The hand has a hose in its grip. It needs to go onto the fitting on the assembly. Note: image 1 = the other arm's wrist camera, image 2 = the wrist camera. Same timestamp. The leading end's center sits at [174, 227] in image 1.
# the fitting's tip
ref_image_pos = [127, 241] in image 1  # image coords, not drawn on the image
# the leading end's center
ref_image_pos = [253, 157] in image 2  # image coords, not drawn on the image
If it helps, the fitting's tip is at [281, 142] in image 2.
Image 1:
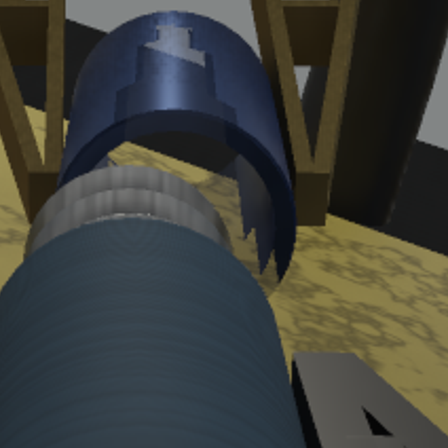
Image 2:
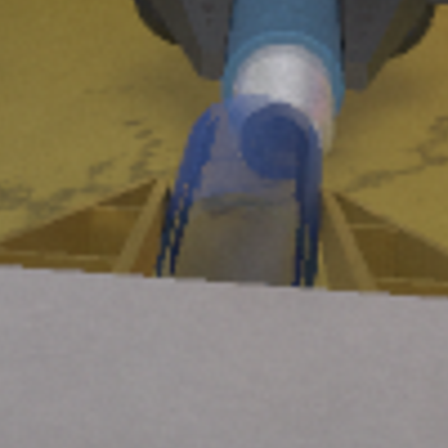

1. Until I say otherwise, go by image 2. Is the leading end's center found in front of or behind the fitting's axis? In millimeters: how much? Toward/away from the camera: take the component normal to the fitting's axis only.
behind, 0.5 mm
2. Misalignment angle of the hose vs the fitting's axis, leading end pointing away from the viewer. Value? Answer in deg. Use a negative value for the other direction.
0
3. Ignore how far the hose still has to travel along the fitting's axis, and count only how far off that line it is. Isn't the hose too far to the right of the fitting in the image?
No
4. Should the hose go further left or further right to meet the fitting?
right
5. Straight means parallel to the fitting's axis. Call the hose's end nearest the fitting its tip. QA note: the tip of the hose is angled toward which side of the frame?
Right
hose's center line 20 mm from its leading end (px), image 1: [173, 152]
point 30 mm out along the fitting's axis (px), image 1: [123, 130]
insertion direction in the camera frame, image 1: [-0.02, 0.22, -0.98]
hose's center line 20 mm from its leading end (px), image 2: [244, 216]
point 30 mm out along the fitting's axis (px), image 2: [278, 231]
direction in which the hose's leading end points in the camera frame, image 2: [0.09, -0.42, 0.90]
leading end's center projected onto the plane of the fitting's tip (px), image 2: [254, 143]
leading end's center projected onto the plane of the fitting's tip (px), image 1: [176, 249]
